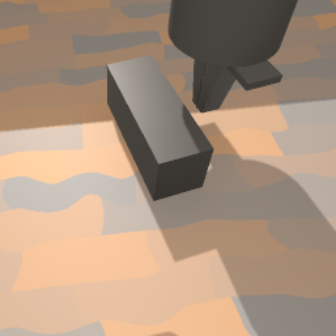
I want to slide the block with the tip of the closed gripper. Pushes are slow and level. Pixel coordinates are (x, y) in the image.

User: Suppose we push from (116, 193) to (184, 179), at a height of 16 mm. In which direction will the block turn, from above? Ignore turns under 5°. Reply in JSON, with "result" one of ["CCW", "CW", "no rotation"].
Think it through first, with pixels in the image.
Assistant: In the image, it goes mostly right.
The center of mass is at (152, 122). Projected to the push's height, it's at (151, 126).
The push's line passes below the center of mass.
Pushing right, below the center of mass, turns it counterclockwise.
Answer: {"result": "CCW"}
